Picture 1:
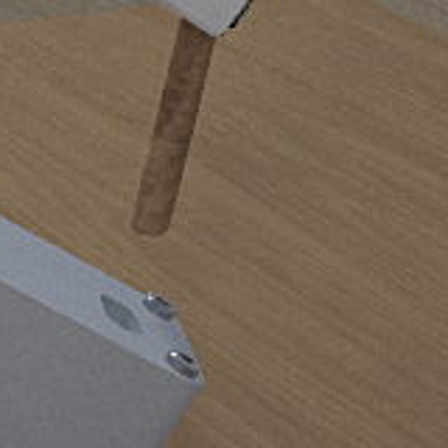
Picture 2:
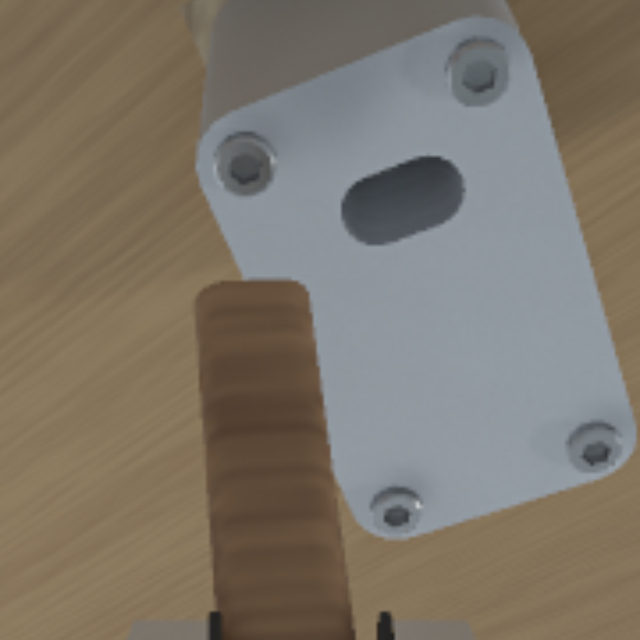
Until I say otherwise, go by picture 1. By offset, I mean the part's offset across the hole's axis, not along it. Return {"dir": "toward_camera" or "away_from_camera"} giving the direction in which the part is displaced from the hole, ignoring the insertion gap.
{"dir": "away_from_camera"}
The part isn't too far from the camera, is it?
Yes, it is.
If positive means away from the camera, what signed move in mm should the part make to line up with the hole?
-16.5 mm
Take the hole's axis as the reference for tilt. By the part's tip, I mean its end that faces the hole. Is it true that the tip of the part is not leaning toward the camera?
Yes
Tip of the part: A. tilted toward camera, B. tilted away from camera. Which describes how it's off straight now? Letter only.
B
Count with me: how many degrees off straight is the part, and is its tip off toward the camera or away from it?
4 degrees, away from the camera.
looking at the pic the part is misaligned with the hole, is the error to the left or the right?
to the left
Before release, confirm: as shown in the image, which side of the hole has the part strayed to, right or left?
Left
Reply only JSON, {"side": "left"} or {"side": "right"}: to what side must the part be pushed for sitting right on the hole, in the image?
{"side": "right"}
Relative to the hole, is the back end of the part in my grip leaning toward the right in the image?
No
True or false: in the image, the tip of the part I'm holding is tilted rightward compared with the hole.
True
